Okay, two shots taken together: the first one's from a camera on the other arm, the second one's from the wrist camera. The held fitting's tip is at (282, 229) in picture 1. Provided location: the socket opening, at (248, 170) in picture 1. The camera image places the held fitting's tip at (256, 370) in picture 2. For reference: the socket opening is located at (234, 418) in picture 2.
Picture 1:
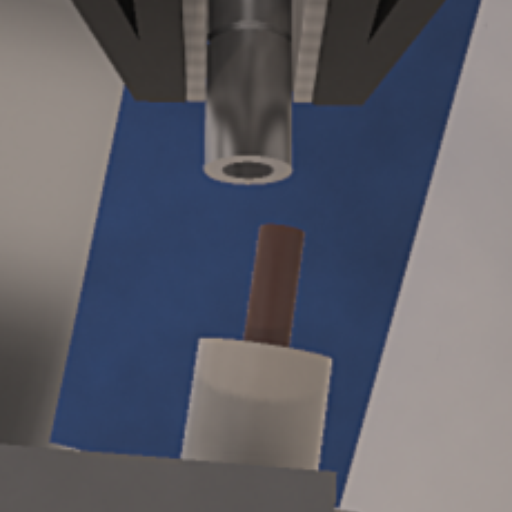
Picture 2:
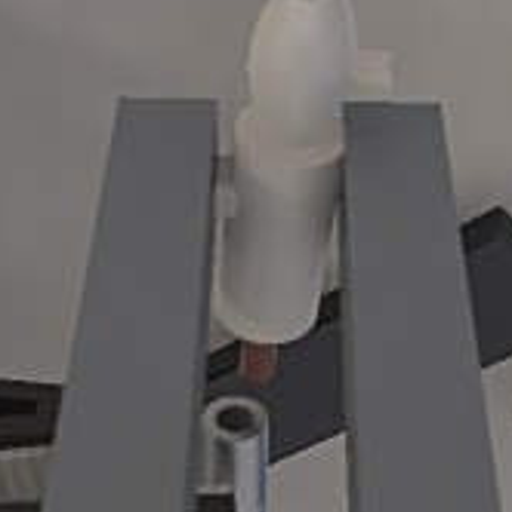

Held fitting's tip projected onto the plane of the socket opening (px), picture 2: (256, 400)
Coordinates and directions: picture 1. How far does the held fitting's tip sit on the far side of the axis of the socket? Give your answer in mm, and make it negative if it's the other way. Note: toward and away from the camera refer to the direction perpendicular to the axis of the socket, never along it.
2.4
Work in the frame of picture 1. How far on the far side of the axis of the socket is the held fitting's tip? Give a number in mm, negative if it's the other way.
2.4
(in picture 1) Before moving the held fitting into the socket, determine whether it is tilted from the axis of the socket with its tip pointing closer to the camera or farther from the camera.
Closer
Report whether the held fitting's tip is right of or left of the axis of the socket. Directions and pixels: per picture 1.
Right
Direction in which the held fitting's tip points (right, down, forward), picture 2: [-0.10, 0.77, 0.63]
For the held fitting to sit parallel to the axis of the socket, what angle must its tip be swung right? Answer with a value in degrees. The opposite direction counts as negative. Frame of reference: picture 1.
-8
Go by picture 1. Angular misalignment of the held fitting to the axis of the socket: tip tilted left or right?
Right
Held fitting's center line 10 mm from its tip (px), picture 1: (265, 352)
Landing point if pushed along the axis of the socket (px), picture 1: (282, 180)
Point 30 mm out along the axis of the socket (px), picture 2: (234, 182)
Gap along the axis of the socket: 4.2 mm
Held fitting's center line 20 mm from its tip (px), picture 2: (276, 232)
